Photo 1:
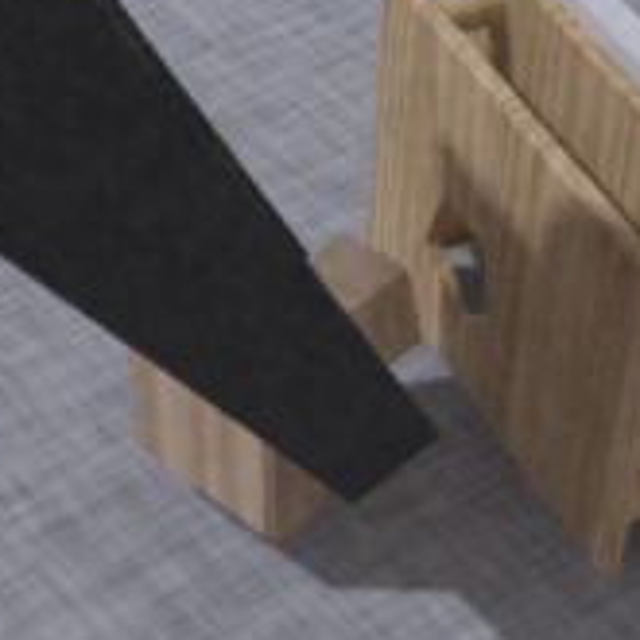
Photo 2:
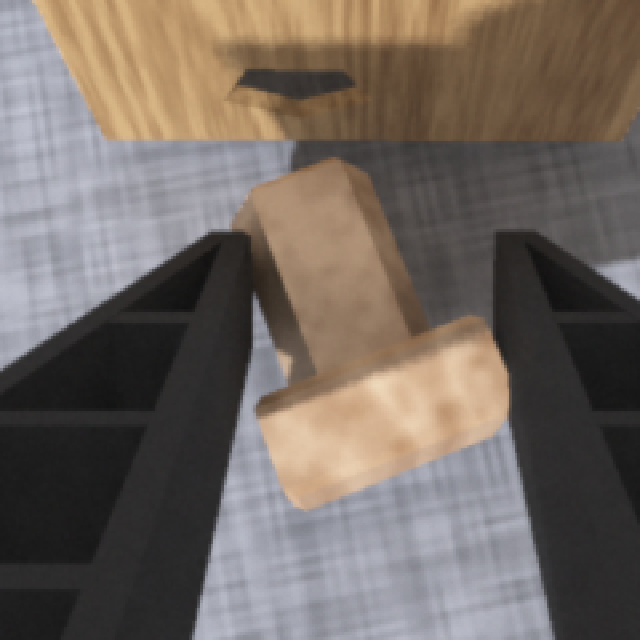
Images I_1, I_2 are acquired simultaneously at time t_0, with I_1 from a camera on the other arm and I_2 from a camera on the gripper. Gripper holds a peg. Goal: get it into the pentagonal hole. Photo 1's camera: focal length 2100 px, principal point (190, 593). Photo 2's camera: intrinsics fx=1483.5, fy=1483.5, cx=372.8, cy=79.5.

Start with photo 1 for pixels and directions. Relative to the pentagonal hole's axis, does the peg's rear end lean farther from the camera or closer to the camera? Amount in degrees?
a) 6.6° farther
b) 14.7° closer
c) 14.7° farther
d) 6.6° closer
b

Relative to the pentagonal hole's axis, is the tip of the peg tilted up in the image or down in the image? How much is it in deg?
15.7° up

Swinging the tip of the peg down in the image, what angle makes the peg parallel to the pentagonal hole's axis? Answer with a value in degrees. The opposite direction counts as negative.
15.7
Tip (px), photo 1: (378, 290)
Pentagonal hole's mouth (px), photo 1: (457, 265)
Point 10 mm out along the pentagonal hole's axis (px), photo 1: (382, 288)
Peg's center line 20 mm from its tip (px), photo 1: (259, 378)
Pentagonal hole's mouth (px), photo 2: (296, 92)
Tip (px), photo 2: (296, 187)
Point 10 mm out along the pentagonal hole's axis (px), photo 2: (295, 182)
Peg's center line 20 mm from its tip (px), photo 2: (365, 367)
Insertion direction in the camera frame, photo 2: [0.00, -0.94, 0.35]
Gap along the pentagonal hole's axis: 10.6 mm
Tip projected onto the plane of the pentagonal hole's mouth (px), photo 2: (297, 92)
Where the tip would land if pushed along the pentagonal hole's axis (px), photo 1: (457, 265)
